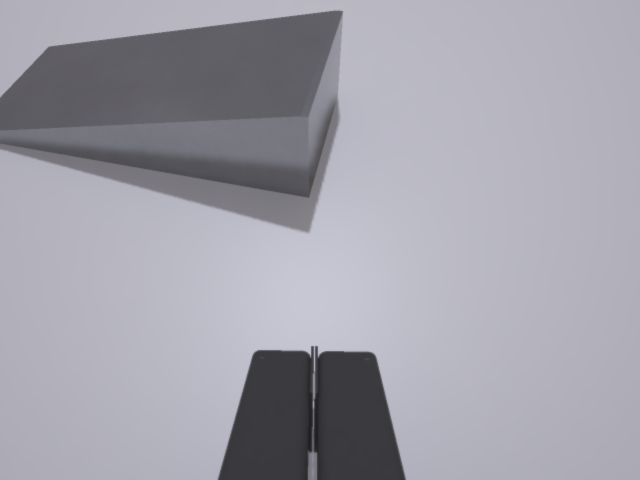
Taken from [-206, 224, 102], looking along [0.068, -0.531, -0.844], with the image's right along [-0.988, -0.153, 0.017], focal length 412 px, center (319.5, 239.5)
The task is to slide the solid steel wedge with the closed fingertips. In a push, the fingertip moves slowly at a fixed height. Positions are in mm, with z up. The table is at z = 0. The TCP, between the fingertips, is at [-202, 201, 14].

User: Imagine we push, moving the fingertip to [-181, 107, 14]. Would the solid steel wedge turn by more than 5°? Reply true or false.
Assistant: true
